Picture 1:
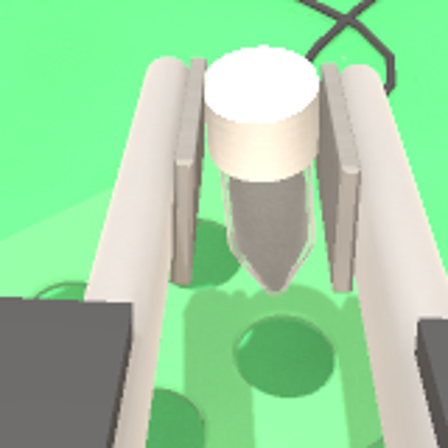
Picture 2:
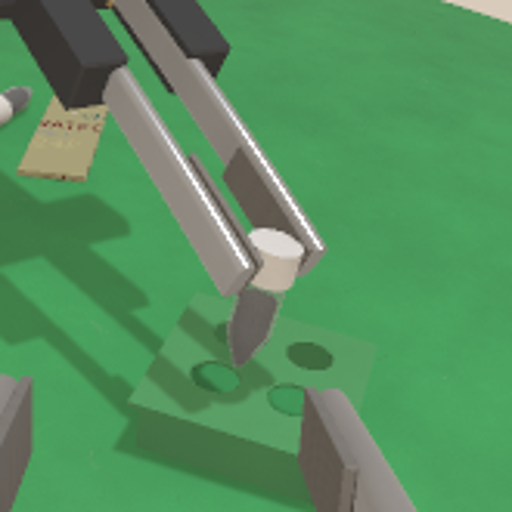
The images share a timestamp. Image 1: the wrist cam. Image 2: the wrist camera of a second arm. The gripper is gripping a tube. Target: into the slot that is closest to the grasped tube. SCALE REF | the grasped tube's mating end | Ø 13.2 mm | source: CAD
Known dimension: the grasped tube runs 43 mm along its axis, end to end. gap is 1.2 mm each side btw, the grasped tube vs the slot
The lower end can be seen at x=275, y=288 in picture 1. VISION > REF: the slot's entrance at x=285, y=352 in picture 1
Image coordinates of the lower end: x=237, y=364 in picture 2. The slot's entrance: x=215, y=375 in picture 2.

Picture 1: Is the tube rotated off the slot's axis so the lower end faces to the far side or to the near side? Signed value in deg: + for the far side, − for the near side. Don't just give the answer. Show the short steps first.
If it were straight, the tube would be seen about 38° from end-on
It's seen about 40° from end-on
Its back end leans 40 - 38 = 2° to the far side, so its lower end points to the near side
So: -2

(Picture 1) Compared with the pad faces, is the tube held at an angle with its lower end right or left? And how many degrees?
6° right

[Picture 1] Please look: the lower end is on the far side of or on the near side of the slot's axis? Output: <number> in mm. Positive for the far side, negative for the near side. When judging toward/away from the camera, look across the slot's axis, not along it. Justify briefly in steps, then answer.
Picture 1: lower end at x=275, y=288, slot at x=285, y=352
Picture 2: lower end at x=237, y=364, slot at x=215, y=375
Let g be the gap along the axis, d the offset away from picture 1's camera, and s the offset to the right in picture 1
s ≈ -2.6 mm
In picture 1 it looks 9.8 mm out along the axis: 0.58 g + 0.82 d + 0.01 s = 9.8
In picture 2 it looks 4.3 mm out along the axis: 0.79 g - 0.48 d - 0.38 s = 4.3
Solving: g = 8.0 mm, d = 6.3 mm
So: 6.3

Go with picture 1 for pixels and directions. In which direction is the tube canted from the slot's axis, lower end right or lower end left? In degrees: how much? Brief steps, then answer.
Lower end at x=275, y=288
30 mm back along its center line: x=264, y=151
If it were straight, that would be at x=286, y=155
The difference has a component of 22.3 px left
At about 7.11 px/mm, that's 22.3 / 7.11 = 3.1 mm
Its back end leans asin(3.1 / 30) = 6° that way, so its lower end points right
So: 6° right
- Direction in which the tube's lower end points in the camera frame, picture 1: [0.11, 0.75, 0.65]
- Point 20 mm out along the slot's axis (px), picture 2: x=225, y=322
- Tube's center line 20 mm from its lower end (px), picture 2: x=255, y=310
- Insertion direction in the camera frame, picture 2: [-0.06, 0.75, 0.65]
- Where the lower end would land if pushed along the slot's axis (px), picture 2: x=233, y=385
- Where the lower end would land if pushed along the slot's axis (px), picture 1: x=272, y=318
